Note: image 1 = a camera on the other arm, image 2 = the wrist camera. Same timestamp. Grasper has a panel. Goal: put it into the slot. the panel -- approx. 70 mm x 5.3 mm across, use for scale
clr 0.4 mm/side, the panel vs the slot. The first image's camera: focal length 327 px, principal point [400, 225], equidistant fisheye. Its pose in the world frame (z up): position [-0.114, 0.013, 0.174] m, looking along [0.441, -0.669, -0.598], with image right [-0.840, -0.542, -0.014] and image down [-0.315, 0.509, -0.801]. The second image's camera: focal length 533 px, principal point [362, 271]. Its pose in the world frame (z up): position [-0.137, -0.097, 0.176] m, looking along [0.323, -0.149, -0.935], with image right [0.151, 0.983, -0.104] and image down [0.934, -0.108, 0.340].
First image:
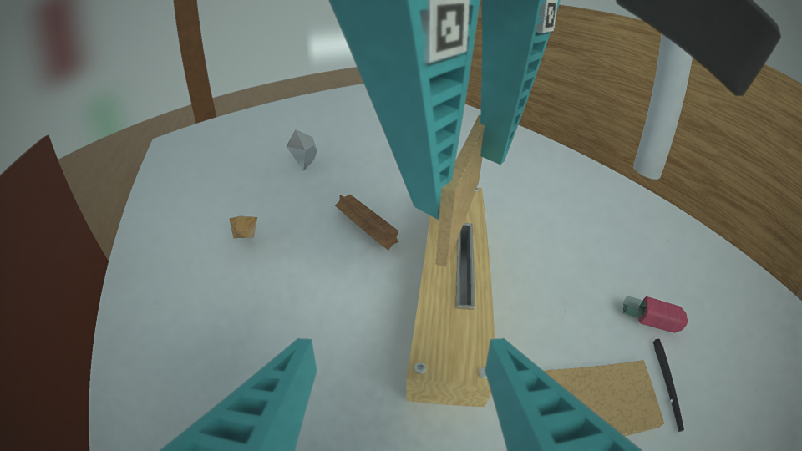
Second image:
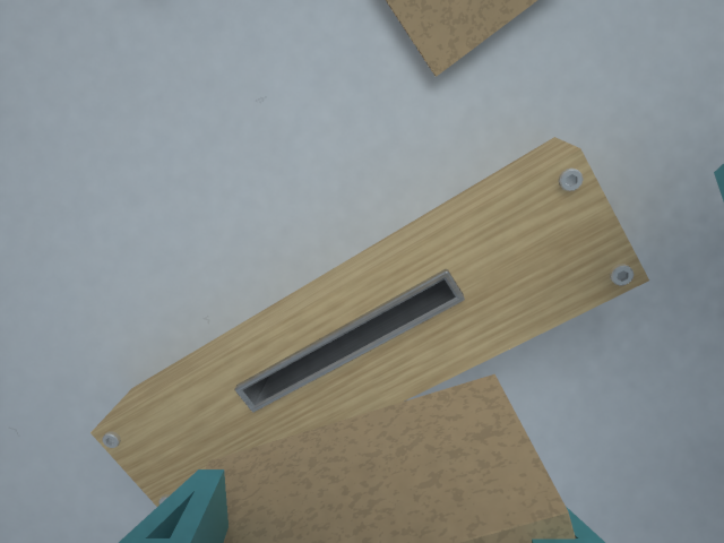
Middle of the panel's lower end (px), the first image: [460, 217]
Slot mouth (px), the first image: [465, 258]
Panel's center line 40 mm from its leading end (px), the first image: [468, 154]
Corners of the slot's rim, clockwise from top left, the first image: [460, 223], [469, 224], [471, 304], [459, 303]
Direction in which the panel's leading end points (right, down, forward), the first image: [0.02, 0.72, 0.70]
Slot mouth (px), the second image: [342, 347]
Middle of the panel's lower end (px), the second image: [352, 427]
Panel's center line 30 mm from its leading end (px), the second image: [349, 519]
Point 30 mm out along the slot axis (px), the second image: [325, 407]
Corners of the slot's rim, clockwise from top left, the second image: [241, 391], [444, 280], [456, 298], [253, 406]
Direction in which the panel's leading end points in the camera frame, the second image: [0.00, -0.26, 0.96]
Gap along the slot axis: 32.4 mm
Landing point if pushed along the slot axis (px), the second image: [365, 359]
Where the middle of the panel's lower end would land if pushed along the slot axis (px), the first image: [455, 262]
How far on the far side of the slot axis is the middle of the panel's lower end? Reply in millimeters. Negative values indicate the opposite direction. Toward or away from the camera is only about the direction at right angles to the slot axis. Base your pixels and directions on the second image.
1.8
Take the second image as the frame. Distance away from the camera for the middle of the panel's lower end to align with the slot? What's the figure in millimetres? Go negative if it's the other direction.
-1.8
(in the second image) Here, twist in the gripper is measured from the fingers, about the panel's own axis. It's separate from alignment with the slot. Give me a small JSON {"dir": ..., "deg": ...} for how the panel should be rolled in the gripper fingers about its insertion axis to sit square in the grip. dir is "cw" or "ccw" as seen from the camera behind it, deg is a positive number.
{"dir": "cw", "deg": 19}
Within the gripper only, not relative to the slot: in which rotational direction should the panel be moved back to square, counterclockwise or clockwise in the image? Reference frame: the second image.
Clockwise
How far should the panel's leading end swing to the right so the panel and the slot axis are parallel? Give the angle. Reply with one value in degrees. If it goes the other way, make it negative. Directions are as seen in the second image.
5
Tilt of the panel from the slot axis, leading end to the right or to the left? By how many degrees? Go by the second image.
Left, 5°
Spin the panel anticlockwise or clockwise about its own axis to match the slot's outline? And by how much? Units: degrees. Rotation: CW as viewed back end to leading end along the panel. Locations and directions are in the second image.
Anticlockwise, 14°
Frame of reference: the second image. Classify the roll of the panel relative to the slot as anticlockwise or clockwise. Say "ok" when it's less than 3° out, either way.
Clockwise
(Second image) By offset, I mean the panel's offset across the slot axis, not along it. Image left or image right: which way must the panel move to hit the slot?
Image left
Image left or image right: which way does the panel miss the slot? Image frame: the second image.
Image right
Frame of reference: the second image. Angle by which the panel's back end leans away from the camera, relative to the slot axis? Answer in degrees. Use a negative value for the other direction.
-6
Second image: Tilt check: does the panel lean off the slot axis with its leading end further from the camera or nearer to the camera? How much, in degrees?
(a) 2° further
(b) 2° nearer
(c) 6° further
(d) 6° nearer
c
